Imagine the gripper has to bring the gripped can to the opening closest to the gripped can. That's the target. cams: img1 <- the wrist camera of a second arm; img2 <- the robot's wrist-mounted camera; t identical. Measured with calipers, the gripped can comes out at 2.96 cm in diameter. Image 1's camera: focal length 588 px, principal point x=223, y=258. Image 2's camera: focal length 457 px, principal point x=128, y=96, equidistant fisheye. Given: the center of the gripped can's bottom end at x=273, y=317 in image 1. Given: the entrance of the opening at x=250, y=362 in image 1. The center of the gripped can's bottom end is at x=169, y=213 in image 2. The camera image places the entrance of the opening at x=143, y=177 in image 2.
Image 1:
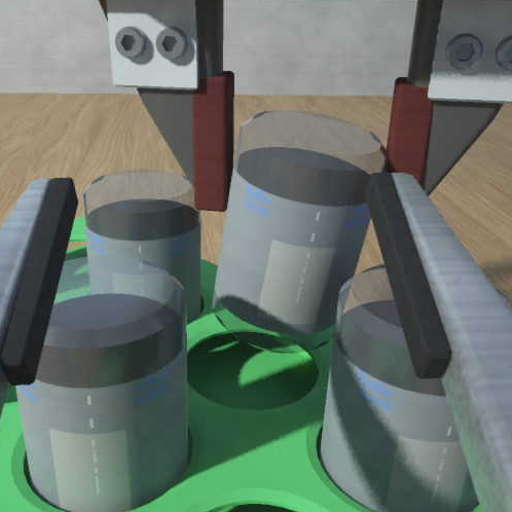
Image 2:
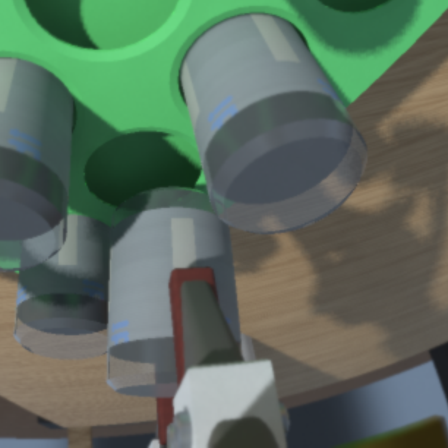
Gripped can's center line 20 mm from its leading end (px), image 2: x=172, y=285
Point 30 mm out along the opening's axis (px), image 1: x=255, y=244
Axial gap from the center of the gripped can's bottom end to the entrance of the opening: 9.2 mm
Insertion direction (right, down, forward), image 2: [-0.06, -0.62, 0.78]
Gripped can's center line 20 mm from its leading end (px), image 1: x=290, y=243
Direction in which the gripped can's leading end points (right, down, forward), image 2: [0.01, -0.72, 0.70]
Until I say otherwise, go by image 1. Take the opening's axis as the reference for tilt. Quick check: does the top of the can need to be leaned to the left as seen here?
Yes.
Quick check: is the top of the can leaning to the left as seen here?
No.
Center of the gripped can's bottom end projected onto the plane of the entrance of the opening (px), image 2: x=165, y=186
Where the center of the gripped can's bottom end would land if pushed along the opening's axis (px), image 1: x=271, y=350
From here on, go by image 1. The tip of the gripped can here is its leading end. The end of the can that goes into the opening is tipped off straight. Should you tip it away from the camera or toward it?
toward
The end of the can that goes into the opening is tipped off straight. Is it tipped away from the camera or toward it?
away
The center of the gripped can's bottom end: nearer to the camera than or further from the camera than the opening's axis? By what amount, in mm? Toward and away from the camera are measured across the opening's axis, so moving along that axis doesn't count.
5.6 mm further
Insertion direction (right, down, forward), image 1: [-0.02, 0.90, 0.43]
